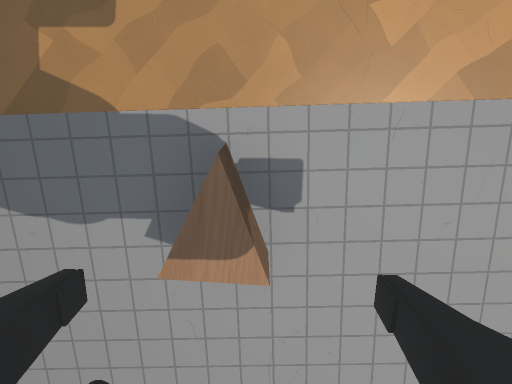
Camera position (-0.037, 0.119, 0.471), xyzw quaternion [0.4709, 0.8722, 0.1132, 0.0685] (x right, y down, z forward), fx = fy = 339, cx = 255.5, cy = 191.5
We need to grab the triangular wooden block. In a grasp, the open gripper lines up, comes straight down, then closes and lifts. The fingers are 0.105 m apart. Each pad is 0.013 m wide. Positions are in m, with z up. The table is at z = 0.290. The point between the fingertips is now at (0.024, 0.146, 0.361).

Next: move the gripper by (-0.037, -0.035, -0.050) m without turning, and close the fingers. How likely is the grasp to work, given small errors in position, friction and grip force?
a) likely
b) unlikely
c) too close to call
c

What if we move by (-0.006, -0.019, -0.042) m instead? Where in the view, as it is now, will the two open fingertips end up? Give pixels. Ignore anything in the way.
(100, 208) and (322, 212)

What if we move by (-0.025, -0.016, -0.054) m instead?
(132, 173) and (344, 176)

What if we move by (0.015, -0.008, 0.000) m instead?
(49, 304) and (332, 309)

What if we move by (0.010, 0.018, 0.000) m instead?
(117, 327) and (396, 333)

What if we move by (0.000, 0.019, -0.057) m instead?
(170, 245) and (367, 249)

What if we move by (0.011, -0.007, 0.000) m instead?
(56, 297) and (341, 302)
